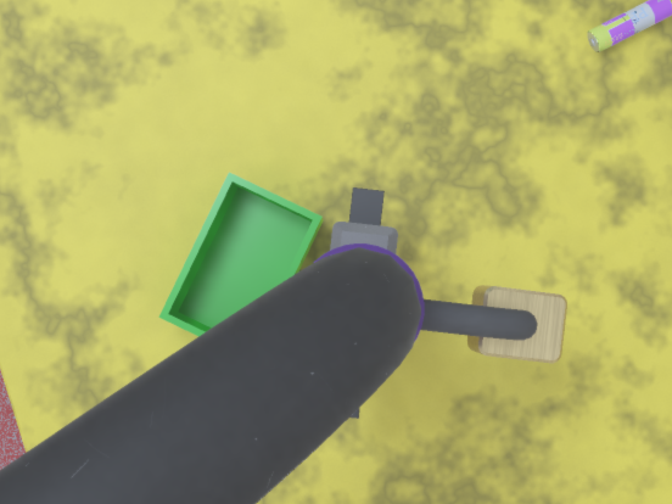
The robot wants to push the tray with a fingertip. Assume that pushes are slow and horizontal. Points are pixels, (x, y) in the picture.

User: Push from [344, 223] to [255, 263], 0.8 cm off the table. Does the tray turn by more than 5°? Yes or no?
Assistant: Yes
